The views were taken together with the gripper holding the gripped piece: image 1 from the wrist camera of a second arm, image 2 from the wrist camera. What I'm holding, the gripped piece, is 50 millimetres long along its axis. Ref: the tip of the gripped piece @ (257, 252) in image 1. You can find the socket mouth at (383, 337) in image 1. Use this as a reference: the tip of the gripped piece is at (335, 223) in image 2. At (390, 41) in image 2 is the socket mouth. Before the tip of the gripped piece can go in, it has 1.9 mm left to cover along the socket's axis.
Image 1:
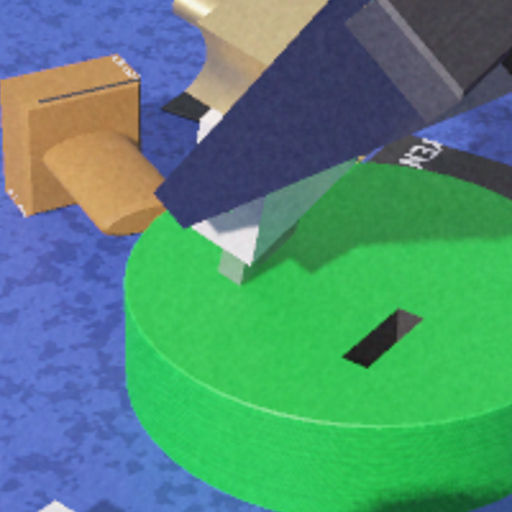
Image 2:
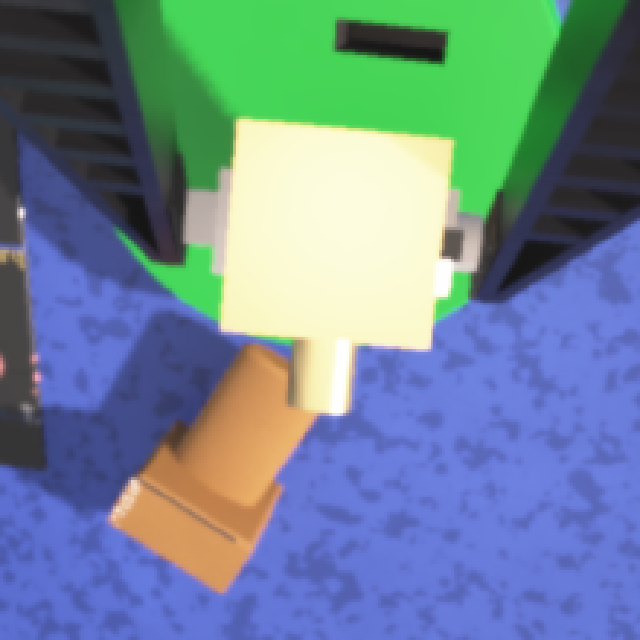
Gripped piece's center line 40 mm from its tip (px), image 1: (297, 72)
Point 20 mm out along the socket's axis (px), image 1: (390, 223)
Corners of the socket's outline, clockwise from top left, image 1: (340, 357), (398, 307), (424, 318), (367, 369)
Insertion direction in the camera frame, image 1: [0.01, 0.87, 0.49]
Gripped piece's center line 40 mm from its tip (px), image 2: (334, 233)
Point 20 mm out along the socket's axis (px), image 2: (366, 63)
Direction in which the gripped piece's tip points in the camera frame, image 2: [0.03, -0.18, 0.98]
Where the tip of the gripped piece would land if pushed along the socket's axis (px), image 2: (337, 220)
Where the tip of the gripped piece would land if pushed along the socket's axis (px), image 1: (257, 262)
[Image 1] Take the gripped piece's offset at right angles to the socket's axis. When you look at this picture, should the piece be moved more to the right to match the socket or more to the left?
right
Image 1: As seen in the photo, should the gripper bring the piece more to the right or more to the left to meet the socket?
It should bring it more to the right.
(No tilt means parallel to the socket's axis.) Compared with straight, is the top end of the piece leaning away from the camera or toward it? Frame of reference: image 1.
Toward
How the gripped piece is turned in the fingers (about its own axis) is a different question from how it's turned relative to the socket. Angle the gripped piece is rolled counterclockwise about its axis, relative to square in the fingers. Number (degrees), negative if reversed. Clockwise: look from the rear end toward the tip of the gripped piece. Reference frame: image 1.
+1
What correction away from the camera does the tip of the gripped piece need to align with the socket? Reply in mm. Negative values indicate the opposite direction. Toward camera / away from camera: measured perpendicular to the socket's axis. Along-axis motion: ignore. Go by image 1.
-18
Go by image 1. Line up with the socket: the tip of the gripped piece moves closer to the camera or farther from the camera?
Closer
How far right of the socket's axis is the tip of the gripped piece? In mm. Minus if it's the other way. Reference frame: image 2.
-7
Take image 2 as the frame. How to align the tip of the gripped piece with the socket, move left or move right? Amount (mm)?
Right, 7 mm
